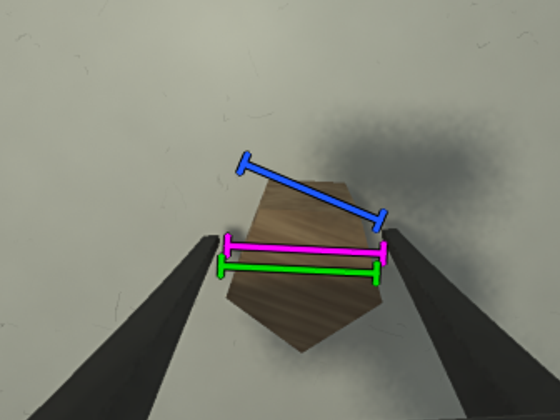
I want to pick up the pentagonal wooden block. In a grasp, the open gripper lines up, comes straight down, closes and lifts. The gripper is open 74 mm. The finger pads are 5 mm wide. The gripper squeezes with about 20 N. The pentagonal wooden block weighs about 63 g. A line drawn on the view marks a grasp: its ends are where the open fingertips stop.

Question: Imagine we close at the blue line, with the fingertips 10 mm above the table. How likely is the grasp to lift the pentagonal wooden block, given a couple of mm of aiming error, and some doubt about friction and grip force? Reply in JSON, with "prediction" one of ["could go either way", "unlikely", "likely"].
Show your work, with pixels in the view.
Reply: Open fingertips: (243, 163) and (379, 220)
Way in: clear.
The fingers overlap it by 28 mm from their tips.
They meet a corner or a slope.
That's too steep for friction to hold.
Answer: {"prediction": "unlikely"}
